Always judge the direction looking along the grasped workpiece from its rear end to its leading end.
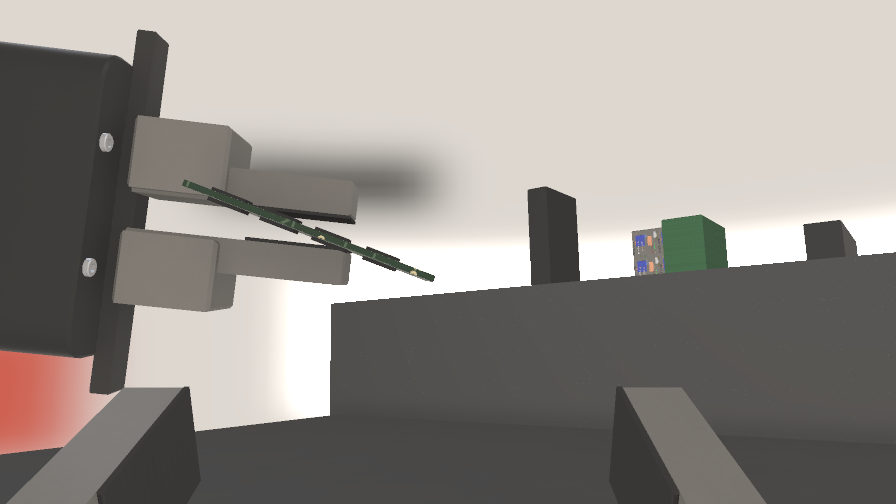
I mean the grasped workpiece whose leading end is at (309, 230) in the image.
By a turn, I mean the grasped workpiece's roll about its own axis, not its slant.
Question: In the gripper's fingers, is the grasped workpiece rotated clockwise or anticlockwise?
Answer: Anticlockwise
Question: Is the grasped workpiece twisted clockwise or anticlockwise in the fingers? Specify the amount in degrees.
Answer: Anticlockwise, 15°
